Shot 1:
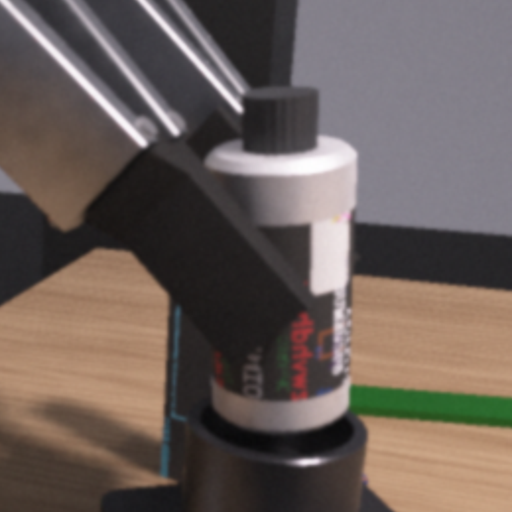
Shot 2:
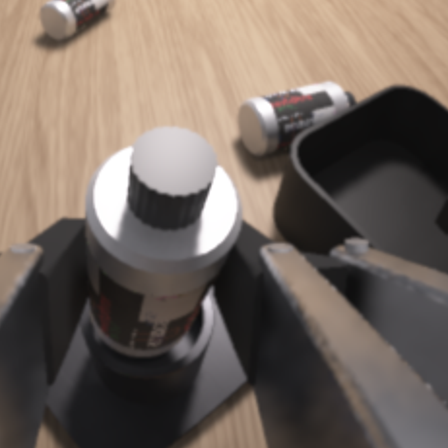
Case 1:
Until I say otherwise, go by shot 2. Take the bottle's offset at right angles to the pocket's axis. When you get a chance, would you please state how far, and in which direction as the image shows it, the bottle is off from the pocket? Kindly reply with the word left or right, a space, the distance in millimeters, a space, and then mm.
left 1.9 mm
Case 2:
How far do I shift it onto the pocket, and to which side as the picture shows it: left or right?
1.9 mm to the right
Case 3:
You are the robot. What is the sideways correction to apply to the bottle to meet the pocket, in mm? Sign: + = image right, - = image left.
+1.9 mm
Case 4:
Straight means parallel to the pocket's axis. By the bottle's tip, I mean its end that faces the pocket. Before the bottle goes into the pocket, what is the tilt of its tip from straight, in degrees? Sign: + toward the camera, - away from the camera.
-3.6°
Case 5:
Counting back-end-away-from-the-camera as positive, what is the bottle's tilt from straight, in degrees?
-3.6 degrees
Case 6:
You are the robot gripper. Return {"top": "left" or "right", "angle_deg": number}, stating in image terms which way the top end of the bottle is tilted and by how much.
{"top": "right", "angle_deg": 5.6}
